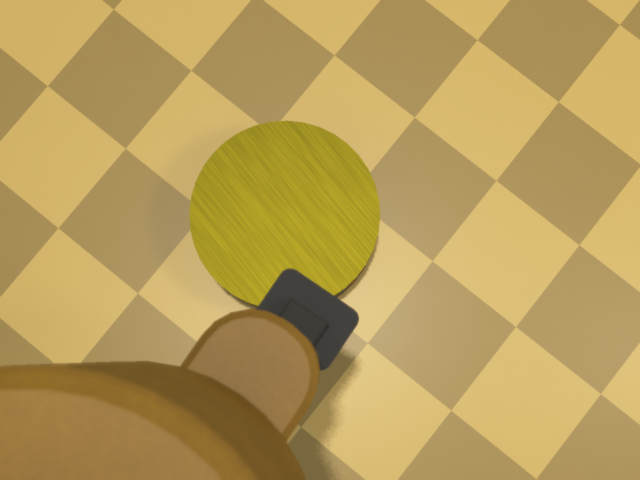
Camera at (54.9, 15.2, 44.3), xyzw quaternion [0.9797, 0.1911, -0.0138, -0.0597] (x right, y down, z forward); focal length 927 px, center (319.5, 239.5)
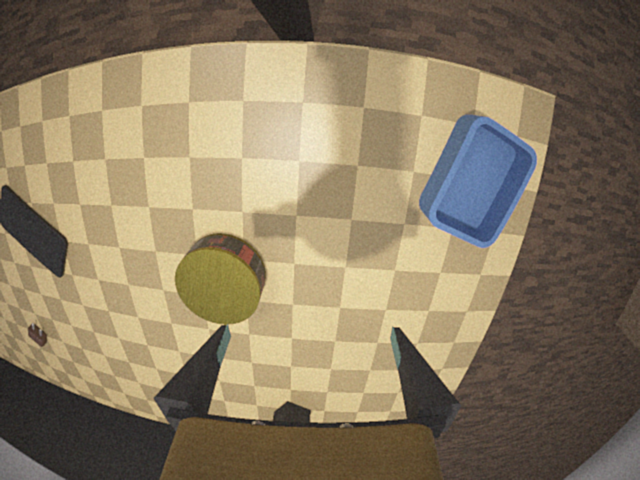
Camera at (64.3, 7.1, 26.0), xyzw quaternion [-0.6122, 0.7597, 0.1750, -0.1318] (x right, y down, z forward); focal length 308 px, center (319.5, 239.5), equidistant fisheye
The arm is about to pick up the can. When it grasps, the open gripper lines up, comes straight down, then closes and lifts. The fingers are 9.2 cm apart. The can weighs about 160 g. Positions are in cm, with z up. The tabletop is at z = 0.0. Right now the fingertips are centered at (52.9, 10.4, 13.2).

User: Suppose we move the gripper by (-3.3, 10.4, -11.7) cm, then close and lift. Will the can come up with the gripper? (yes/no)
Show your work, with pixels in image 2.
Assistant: Open fingertips: (182, 289) and (266, 292)
Their height above the table: 1.5 cm
Way in: clear.
The fingers overlap it by 2.0 cm from their tips.
Width at the pads: 8.2 cm
Once gripped, the pads press on it about 15° from head-on.
Weight: about 160 g
Center of mass: (220, 280), 1.4 cm horizontally from the middle of where it's gripped
The pads can hold that.
Answer: yes

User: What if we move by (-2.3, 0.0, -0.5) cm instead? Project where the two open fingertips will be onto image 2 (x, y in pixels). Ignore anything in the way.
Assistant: (245, 351) and (392, 352)

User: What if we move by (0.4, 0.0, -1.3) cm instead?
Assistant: (232, 310) and (386, 312)

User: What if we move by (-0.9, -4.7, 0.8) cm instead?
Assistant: (312, 341) and (472, 334)

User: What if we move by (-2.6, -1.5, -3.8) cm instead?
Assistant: (275, 319) and (404, 318)
